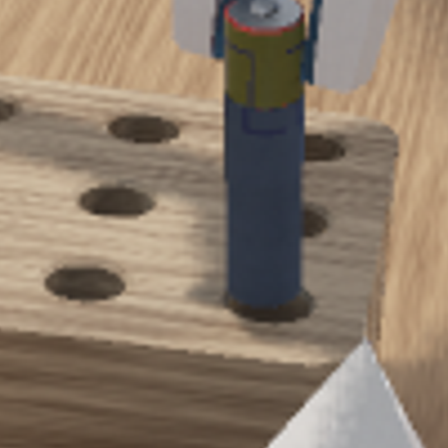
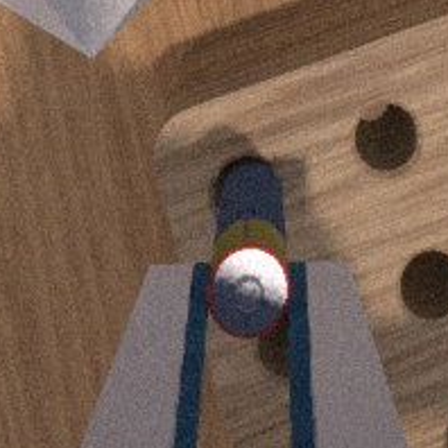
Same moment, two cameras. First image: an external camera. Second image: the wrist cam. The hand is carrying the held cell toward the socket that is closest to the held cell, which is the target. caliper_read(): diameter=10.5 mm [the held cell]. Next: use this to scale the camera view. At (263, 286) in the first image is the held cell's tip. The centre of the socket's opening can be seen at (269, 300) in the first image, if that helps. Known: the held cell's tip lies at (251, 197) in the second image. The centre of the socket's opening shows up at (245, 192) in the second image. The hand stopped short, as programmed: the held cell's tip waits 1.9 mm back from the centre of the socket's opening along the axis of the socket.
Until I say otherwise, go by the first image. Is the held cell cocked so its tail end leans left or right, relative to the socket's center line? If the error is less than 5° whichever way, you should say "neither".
neither

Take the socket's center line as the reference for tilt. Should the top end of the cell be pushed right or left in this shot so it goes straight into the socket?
Right.

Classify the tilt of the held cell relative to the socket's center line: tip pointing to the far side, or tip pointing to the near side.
far side

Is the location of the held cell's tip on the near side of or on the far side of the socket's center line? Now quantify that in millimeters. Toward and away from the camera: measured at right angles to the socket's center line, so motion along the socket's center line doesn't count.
far side, 0.4 mm

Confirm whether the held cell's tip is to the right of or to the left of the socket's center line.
left
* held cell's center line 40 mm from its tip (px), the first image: (265, 37)
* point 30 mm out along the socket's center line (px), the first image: (285, 103)
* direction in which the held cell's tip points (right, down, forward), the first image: [-0.01, 0.85, 0.53]
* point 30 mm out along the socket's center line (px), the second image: (242, 284)
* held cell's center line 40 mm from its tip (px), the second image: (249, 280)
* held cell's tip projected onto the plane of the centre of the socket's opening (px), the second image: (251, 192)
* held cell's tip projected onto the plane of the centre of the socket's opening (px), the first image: (262, 298)

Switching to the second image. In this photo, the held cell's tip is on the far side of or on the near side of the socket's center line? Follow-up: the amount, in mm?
near side, 0.1 mm
